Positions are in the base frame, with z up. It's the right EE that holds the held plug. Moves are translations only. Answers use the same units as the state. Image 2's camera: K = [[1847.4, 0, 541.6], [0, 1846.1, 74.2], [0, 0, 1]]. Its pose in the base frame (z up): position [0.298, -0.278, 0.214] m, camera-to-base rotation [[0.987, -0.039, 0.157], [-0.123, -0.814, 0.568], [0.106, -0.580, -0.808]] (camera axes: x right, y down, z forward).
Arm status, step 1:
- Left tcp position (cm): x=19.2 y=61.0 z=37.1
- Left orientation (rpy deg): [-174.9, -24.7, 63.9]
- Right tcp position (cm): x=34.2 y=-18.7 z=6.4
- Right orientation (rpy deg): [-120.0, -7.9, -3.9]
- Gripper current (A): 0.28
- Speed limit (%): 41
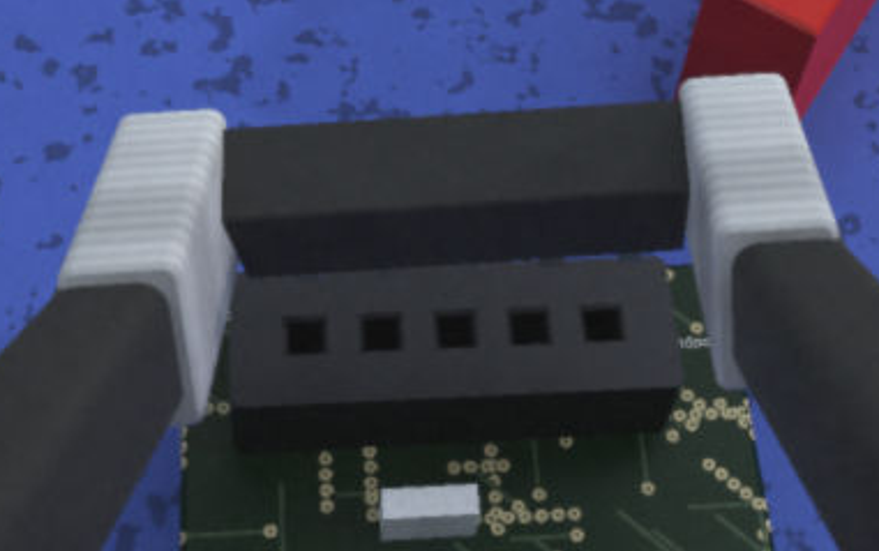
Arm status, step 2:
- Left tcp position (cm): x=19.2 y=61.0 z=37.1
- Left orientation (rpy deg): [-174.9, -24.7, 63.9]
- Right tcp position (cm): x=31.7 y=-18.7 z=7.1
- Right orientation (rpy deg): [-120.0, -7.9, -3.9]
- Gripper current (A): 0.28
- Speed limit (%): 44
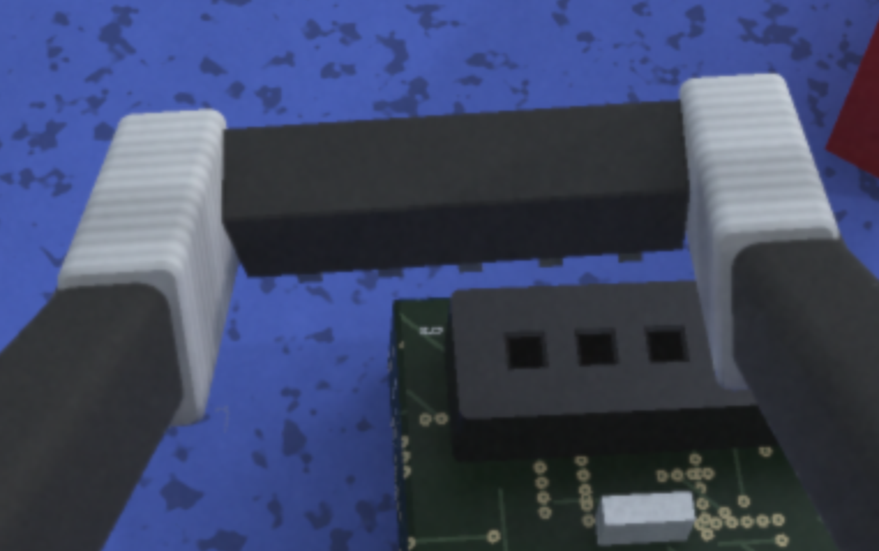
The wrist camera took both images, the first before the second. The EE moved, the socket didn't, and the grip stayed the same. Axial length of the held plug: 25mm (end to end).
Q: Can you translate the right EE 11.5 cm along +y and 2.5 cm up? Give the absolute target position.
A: x=31.7 y=-7.2 z=9.6
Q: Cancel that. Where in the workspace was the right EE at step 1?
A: x=34.2 y=-18.7 z=6.4
